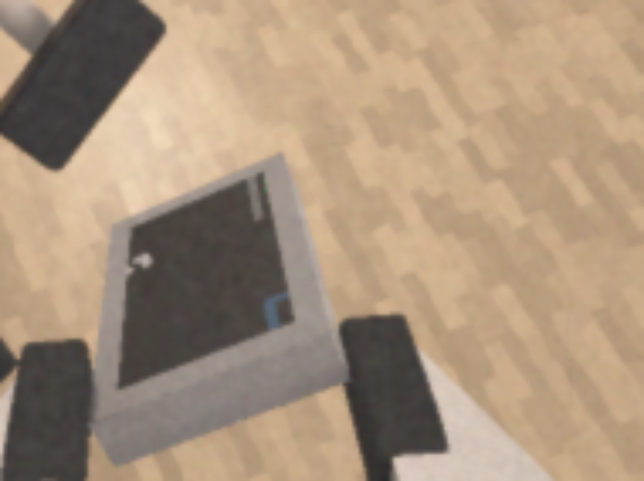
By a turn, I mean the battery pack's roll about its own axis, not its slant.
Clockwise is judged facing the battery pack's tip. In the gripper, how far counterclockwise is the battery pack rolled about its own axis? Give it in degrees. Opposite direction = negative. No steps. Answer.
-20
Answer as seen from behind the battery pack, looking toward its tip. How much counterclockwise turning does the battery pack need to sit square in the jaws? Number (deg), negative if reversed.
-20
